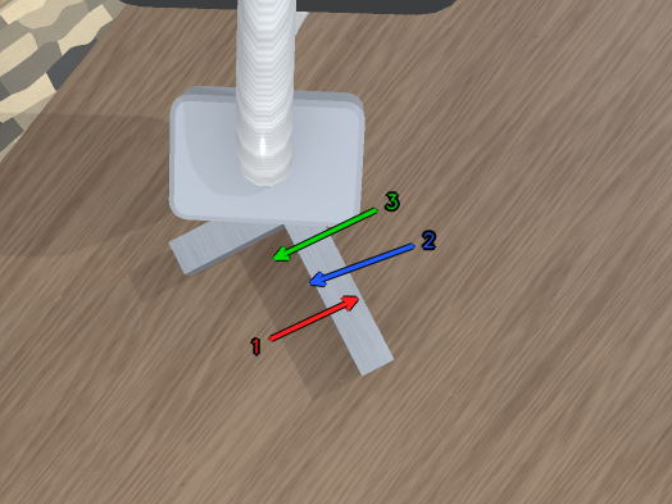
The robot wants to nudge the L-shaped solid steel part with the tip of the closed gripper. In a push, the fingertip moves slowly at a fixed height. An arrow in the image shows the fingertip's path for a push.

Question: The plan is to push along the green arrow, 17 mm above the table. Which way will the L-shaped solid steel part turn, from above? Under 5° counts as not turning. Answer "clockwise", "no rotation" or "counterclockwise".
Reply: counterclockwise
